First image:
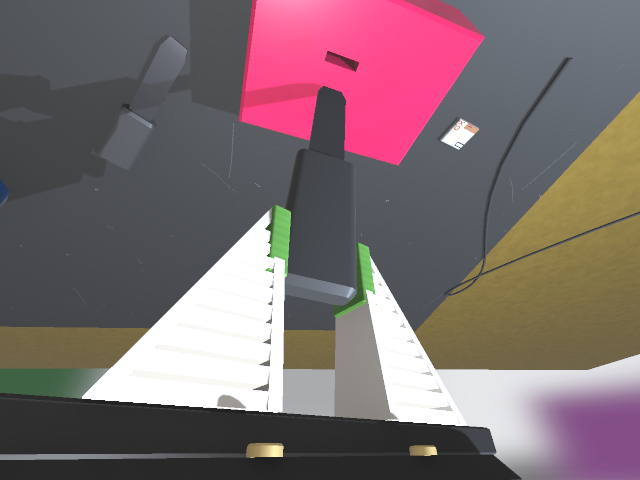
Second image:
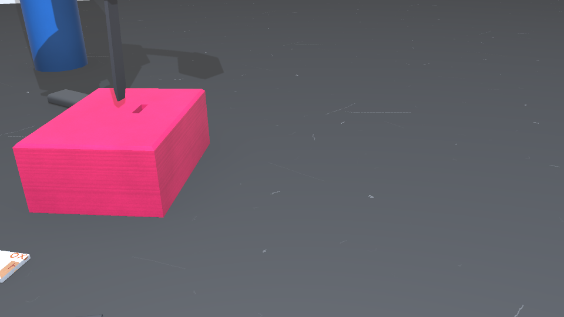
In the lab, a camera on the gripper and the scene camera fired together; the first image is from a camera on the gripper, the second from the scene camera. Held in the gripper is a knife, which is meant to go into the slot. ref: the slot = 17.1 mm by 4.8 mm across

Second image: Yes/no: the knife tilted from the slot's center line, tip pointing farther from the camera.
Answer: No
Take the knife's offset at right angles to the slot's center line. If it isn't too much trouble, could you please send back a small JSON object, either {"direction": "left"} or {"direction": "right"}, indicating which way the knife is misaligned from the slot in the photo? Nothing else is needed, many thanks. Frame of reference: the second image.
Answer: {"direction": "left"}
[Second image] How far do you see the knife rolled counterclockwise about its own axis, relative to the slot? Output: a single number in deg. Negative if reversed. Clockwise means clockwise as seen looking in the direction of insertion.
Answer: 1
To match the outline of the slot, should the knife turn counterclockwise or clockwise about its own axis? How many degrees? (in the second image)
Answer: 1° clockwise
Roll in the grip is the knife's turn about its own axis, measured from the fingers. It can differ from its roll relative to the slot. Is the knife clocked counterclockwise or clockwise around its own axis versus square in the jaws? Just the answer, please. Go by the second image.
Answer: Counterclockwise
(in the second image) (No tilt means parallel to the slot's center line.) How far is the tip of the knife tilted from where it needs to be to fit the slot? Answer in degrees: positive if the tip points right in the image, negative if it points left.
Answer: -3°
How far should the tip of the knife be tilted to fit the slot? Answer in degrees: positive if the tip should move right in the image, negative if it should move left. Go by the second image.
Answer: +3°
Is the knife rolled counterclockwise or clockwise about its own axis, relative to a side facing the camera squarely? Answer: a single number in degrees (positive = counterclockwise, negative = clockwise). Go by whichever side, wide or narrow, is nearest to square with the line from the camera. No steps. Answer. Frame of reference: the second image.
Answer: -23
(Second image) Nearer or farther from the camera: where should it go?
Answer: nearer
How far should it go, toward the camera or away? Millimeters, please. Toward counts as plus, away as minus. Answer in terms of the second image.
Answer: +5.8 mm
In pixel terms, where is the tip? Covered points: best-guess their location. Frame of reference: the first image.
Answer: [332, 89]
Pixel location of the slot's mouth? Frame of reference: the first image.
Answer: [342, 61]
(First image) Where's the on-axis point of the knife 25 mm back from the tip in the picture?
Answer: [330, 113]
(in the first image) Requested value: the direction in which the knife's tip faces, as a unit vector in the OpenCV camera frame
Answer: [0.07, -0.77, 0.63]
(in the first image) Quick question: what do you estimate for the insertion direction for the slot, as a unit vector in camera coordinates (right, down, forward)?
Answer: [-0.01, -0.80, 0.60]
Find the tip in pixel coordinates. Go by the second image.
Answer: [121, 99]
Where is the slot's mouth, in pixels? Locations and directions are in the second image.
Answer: [140, 108]
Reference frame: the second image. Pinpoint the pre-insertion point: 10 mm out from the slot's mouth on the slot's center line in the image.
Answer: [137, 93]
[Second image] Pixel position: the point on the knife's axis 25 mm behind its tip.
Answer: [117, 60]
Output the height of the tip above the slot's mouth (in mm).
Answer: 5.7
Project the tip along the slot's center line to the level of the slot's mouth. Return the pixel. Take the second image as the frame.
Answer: [122, 108]
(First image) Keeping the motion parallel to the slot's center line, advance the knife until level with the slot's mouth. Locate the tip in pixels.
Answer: [331, 84]
